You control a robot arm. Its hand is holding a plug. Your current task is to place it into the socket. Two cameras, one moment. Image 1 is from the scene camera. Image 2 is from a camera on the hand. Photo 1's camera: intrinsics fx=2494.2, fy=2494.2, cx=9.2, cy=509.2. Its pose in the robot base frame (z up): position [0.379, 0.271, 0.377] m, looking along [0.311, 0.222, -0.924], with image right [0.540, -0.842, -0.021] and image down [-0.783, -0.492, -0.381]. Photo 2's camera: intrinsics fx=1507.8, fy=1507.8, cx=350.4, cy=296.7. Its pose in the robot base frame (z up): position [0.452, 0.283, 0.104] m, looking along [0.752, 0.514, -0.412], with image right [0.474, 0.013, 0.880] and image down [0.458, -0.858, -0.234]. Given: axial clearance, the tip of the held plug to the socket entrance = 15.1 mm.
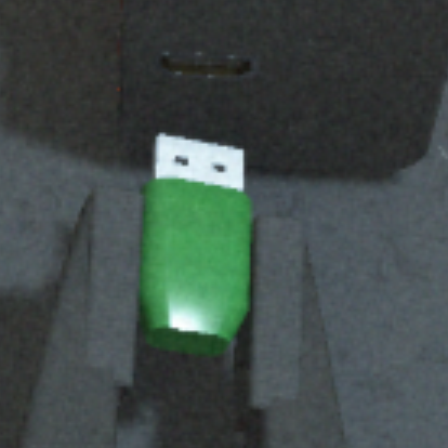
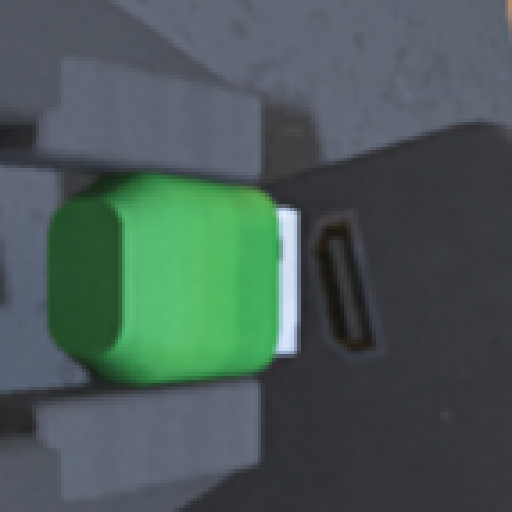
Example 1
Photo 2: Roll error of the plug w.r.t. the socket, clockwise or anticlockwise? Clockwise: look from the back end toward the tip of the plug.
Clockwise
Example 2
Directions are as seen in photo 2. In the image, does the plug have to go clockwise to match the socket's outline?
No.
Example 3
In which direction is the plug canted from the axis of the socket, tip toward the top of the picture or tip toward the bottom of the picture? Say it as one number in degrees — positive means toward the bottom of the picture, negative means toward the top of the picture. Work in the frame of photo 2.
0
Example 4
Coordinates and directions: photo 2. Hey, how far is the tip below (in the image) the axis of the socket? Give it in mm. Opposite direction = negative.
-1
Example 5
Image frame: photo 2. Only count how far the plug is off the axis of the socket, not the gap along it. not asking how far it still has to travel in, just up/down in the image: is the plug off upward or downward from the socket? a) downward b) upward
b
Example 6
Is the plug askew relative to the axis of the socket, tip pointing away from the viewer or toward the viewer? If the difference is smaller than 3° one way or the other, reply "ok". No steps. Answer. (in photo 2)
ok
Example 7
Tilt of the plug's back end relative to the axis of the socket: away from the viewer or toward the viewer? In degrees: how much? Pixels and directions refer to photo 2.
1° toward
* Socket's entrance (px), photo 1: (205, 66)
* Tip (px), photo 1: (197, 148)
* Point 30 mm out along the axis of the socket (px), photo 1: (197, 232)
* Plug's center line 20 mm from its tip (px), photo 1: (191, 259)
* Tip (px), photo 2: (277, 281)
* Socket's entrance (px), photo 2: (342, 288)
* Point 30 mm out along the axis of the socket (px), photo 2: (201, 289)
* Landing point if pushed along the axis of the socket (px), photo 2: (342, 282)
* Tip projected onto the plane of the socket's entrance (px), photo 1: (201, 65)
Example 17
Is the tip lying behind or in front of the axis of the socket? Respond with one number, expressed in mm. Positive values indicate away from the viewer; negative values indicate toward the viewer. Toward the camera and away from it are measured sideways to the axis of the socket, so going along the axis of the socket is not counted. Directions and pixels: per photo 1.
0
